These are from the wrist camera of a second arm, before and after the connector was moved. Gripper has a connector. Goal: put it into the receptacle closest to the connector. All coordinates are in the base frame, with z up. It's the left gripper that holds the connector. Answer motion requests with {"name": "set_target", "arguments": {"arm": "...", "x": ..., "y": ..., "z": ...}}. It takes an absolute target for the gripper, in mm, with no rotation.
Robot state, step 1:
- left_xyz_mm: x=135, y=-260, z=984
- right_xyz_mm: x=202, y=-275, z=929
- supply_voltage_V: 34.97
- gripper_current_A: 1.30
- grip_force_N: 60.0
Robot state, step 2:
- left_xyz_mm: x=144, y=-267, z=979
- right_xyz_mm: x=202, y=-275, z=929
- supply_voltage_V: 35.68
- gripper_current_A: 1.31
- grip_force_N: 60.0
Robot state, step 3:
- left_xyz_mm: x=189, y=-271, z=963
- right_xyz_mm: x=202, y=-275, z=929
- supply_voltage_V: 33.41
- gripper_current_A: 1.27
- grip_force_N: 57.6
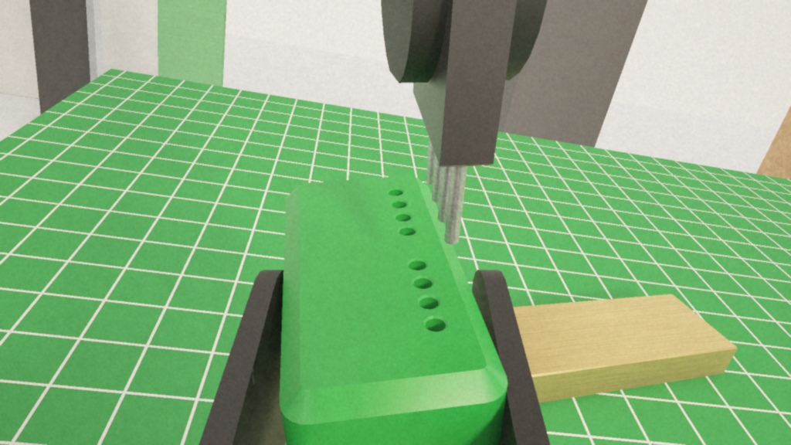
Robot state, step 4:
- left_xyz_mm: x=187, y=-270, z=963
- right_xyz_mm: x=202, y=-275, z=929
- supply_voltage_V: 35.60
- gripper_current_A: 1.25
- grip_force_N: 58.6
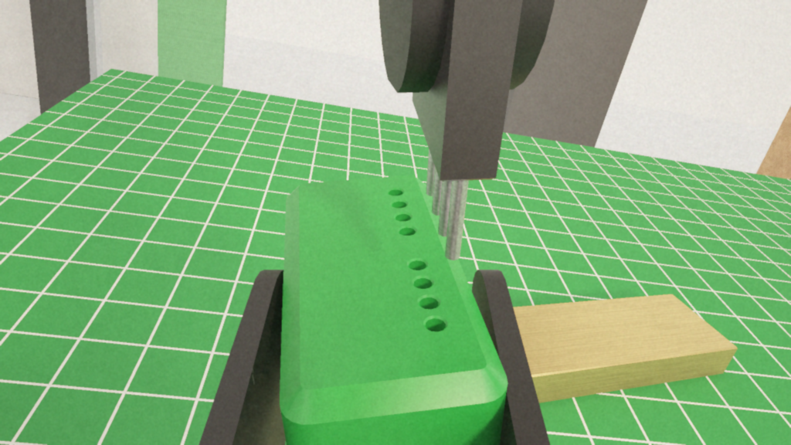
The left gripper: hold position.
{"name": "set_target", "arguments": {"arm": "left", "x": 187, "y": -270, "z": 963}}
